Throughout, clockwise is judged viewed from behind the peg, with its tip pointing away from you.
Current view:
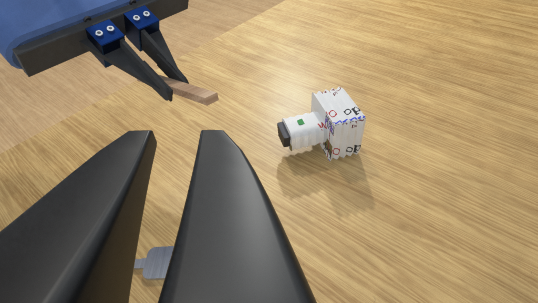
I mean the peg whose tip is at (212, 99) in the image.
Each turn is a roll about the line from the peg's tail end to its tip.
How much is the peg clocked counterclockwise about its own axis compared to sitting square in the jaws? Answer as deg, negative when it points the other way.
7

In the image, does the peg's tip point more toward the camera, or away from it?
toward
